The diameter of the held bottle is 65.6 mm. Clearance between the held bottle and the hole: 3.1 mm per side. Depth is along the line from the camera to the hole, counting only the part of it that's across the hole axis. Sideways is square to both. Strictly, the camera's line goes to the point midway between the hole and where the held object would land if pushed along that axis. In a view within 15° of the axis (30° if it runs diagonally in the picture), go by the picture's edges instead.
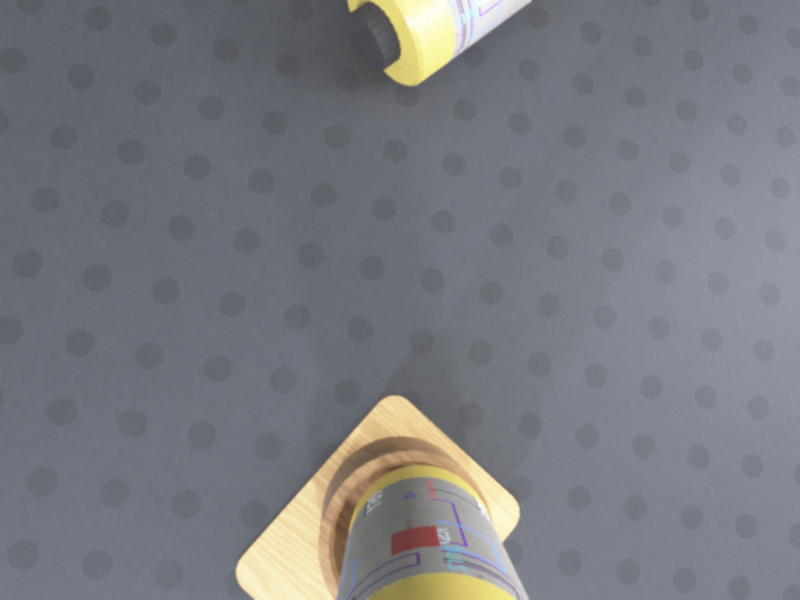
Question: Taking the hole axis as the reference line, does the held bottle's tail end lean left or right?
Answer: Left
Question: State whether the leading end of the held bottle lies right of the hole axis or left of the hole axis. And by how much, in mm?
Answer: Right, 6.3 mm
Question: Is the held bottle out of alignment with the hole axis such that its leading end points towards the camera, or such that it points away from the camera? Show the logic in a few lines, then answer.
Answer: If it were straight, the held bottle would be seen about 22° from end-on
It's seen about 25° from end-on
Its tail end leans 25 - 22 = 3° away from the camera, so its leading end points towards the camera
So: Towards
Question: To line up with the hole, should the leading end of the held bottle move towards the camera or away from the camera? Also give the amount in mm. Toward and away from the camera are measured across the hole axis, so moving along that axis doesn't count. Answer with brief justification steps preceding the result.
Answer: Leading end at [420, 534], hole at [408, 542]
Gap along the axis ≈ 7.3 mm
Pushed straight in, it lands at [417, 528]
Its miss has a component of 8.4 px towards the camera
Scale that way ≈ 2.12 px/mm
Offset = 8.4 / 2.12 = 4.0 mm
So: Away, 4.0 mm
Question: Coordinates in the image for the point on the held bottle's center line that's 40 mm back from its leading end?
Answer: [426, 581]
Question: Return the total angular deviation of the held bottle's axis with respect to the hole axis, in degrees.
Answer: 7°
